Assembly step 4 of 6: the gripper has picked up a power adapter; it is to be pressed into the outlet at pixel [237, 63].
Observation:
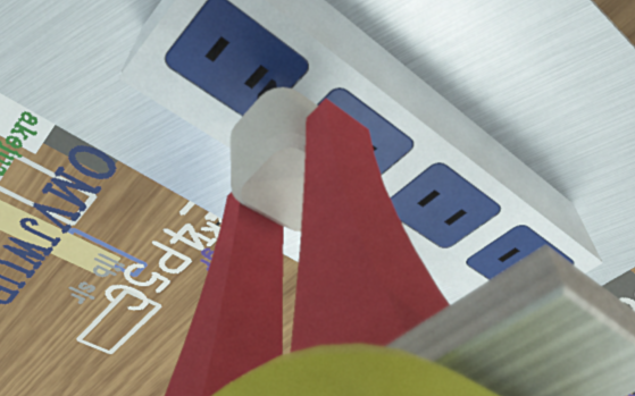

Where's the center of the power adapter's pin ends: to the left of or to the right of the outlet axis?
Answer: Right
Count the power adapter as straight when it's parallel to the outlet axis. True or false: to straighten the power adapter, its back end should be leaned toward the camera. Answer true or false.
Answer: false
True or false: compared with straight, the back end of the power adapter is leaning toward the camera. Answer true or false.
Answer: true
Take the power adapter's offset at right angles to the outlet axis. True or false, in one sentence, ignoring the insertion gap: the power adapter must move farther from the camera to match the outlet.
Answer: False, it must not move farther from the camera.
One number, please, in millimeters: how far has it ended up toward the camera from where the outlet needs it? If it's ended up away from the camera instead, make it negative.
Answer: -9 mm
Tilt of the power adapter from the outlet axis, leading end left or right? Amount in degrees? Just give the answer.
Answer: 6° left
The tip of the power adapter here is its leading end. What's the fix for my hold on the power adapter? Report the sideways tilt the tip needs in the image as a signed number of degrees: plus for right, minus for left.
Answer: 6°
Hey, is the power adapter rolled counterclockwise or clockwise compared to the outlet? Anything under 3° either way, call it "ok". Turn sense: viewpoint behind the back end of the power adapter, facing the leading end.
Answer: ok
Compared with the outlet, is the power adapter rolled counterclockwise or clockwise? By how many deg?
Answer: 1° clockwise
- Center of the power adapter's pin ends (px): [284, 99]
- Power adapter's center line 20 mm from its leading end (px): [290, 142]
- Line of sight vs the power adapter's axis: 32°
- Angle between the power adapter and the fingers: 6°
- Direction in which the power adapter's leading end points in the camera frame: [-0.11, -0.62, 0.78]
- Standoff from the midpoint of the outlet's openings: 1 mm
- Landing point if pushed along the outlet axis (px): [284, 97]
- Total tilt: 6°
